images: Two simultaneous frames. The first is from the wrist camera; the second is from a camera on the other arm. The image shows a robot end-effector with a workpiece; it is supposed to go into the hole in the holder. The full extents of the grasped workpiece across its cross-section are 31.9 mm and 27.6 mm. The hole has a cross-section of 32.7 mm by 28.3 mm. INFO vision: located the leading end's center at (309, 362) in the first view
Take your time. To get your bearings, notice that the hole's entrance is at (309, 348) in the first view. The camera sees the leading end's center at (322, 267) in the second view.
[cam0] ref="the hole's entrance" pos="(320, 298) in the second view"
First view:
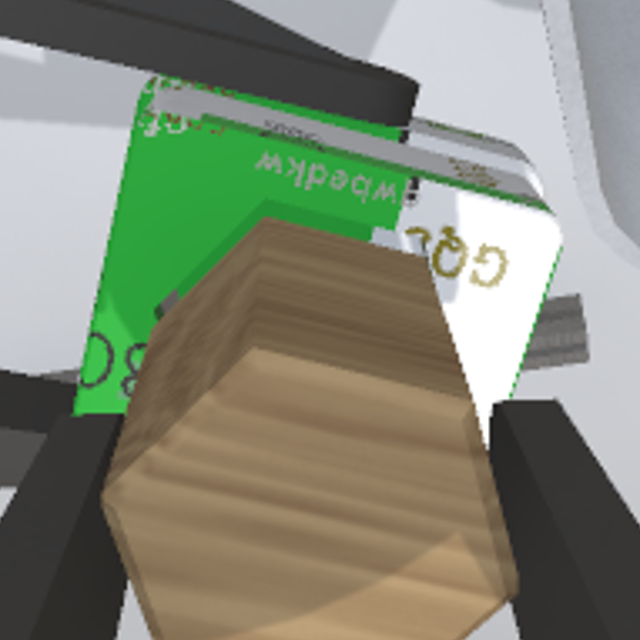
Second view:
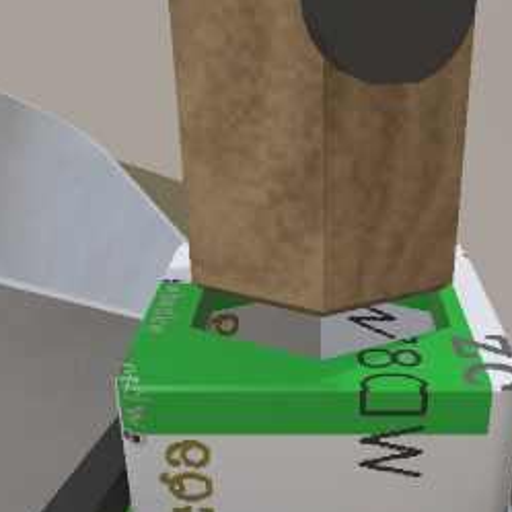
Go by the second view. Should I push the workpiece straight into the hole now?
Yes. It's lined up and straight, so guide it straight in.
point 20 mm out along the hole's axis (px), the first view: (311, 422)
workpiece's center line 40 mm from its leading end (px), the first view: (314, 552)
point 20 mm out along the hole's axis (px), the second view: (320, 121)
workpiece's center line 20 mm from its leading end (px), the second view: (322, 82)
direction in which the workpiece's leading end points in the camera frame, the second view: [0.00, 0.88, 0.48]
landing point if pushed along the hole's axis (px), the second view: (322, 298)
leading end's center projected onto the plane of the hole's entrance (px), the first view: (308, 349)
